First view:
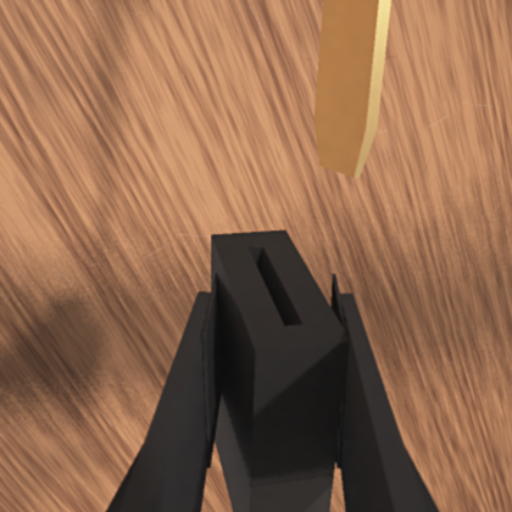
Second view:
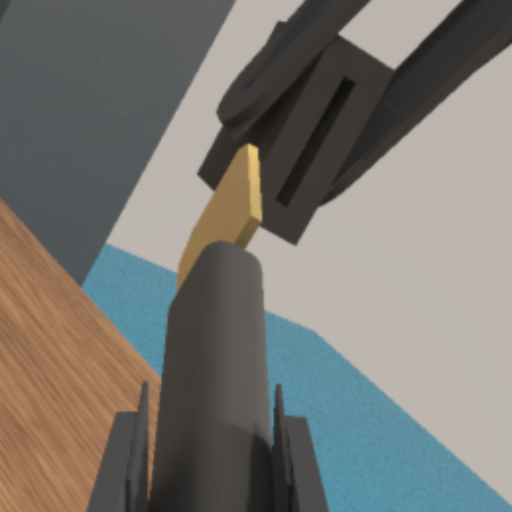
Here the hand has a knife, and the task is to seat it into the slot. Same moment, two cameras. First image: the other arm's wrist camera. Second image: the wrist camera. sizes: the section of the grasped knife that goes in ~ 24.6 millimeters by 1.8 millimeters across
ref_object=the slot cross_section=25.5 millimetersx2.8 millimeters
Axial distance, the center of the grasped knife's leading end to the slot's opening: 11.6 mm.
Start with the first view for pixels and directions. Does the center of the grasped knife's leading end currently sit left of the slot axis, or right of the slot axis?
Right
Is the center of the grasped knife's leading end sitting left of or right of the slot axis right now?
Right
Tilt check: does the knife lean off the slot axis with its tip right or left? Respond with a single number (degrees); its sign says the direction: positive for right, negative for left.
0
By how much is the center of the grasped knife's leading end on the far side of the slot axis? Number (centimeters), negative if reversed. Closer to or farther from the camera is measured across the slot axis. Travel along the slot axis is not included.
+1.95
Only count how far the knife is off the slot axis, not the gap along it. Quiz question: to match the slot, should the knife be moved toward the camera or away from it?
Toward it
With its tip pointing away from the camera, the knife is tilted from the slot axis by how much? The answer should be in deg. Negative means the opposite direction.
-15
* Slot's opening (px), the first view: (272, 281)
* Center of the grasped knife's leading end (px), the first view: (338, 171)
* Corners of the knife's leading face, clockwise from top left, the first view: (319, 165), (324, 165), (359, 178), (354, 177)
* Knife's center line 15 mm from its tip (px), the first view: (346, 79)
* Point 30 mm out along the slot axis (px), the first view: (282, 88)
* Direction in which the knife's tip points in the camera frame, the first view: [-0.07, 0.95, 0.32]
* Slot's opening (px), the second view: (314, 143)
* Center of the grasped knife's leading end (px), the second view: (217, 192)
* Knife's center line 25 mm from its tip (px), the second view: (215, 246)
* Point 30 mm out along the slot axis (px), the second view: (361, 168)
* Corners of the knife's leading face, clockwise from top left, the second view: (238, 149), (243, 152), (196, 232), (192, 230)
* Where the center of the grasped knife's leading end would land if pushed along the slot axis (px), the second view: (205, 181)
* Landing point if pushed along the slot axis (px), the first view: (332, 232)
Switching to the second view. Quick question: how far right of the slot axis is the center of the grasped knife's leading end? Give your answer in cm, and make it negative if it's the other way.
-2.07
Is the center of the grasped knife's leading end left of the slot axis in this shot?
Yes
